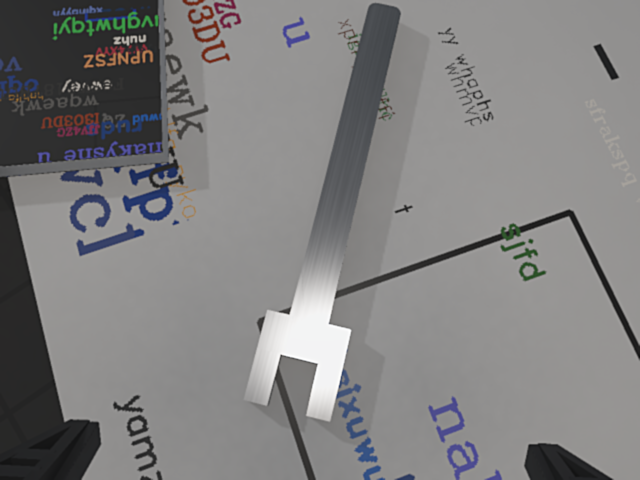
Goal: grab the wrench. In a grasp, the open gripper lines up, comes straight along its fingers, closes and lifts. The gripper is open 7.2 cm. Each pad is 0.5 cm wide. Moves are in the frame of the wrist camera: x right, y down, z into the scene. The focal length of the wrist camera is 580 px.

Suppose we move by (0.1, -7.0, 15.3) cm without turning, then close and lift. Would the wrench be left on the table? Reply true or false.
false

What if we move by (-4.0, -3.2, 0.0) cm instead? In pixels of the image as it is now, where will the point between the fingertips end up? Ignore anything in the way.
(77, 255)

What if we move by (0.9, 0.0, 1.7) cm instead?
(359, 413)
